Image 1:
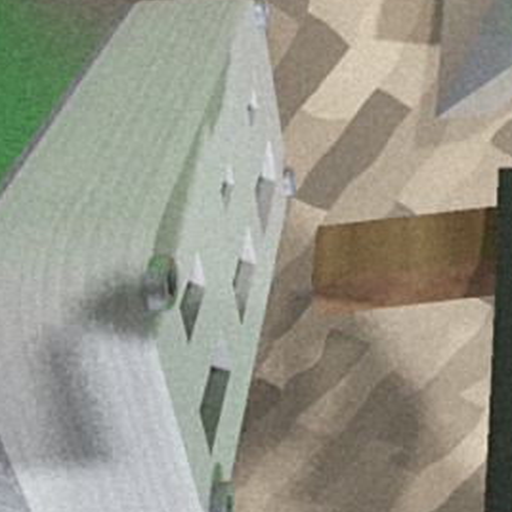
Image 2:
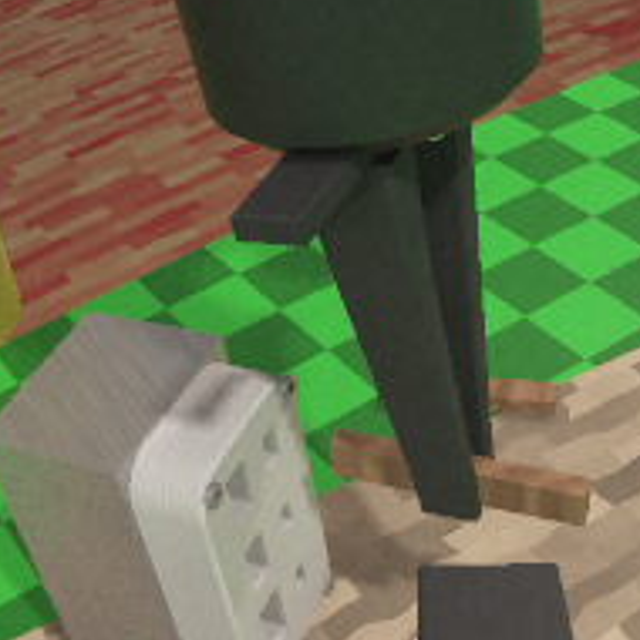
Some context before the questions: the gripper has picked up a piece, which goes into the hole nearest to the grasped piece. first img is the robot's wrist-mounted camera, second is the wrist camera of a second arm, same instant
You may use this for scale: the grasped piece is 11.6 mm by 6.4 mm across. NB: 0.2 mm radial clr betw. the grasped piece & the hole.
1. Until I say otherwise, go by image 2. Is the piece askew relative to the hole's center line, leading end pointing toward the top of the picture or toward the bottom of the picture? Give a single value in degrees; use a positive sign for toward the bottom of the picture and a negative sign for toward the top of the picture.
1.4
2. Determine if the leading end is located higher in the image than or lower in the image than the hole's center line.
Higher
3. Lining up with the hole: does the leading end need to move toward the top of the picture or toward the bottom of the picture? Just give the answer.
Down
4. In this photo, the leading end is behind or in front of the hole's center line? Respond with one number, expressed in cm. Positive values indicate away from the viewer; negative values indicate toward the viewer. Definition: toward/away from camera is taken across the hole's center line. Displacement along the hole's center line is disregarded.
0.22
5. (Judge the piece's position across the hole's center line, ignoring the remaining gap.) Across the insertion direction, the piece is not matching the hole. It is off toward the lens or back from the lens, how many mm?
Back from the lens, 2.2 mm.
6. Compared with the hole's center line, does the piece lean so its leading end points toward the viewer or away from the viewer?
Toward
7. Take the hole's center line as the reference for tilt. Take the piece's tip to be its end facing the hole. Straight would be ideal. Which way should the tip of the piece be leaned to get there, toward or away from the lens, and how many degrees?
Away from the lens, 2.7°
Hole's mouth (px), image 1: x=193, y=296
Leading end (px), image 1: x=318, y=269
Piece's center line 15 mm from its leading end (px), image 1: x=425, y=257
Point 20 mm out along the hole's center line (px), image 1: x=336, y=287
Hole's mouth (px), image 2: x=271, y=447
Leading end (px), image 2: x=336, y=451
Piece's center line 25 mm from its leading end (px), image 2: x=426, y=470
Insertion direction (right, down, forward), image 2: [-0.92, -0.22, 0.32]
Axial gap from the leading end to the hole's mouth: 1.79 cm
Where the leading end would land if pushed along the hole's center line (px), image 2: x=276, y=438
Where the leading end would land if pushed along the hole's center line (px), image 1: x=188, y=278
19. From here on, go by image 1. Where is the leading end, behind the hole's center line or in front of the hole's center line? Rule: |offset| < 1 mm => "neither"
In front
